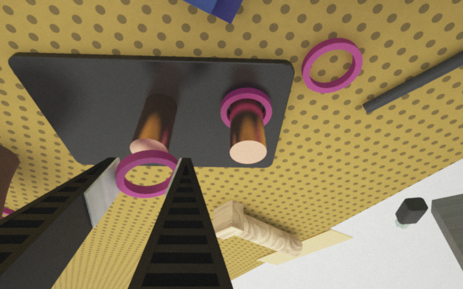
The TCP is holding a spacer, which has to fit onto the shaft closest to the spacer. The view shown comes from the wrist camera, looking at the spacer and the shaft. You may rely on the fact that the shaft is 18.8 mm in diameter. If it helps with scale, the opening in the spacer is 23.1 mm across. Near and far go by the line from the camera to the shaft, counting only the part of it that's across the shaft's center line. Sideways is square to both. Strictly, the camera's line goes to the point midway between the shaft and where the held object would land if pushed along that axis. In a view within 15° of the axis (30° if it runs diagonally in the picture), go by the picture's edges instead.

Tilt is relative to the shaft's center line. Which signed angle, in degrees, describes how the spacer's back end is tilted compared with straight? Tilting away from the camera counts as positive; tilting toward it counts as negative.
-9°
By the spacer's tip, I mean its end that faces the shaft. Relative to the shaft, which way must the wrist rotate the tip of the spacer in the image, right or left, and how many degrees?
Right, 14 degrees
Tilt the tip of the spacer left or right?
Right
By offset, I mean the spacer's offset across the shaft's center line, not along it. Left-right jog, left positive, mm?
2.5 mm
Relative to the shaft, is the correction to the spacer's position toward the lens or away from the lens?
Toward the lens
